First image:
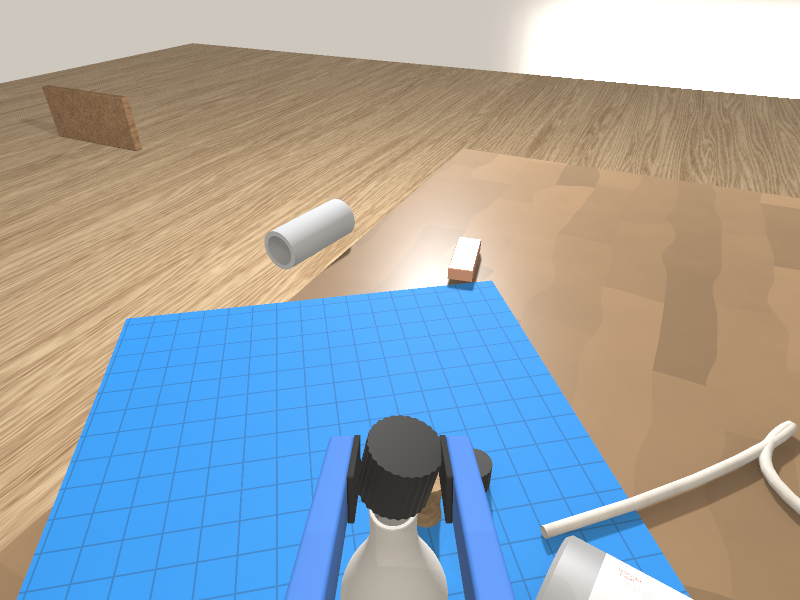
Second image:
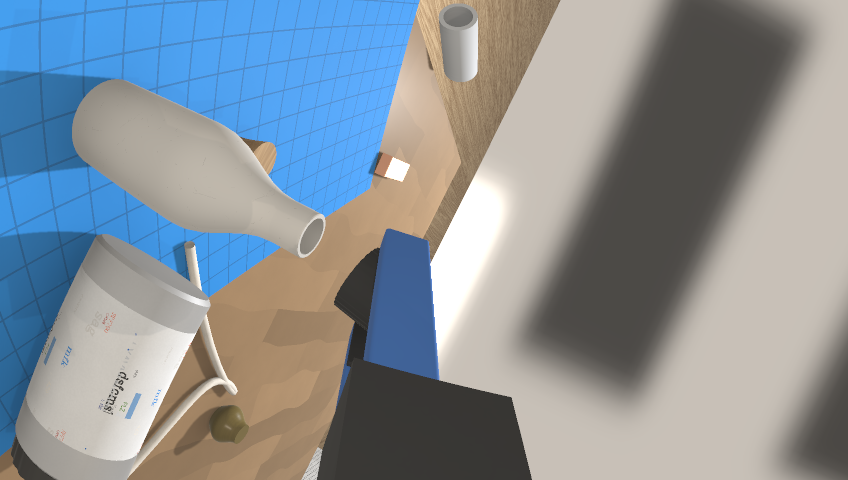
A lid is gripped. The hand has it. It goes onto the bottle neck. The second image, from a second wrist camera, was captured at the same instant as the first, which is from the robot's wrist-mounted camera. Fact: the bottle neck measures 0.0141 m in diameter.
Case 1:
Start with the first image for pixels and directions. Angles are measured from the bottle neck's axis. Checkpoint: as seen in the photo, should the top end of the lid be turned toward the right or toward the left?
left
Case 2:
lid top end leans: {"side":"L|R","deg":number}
{"side":"R","deg":11}
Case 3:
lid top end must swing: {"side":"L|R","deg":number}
{"side":"L","deg":11}
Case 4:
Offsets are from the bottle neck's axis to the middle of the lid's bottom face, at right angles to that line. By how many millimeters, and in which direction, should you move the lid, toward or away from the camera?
7.5 mm away from the camera
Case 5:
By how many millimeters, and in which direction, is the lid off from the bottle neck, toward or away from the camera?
7.5 mm toward the camera
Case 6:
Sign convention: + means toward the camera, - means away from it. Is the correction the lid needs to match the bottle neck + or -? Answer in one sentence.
The correction is -.
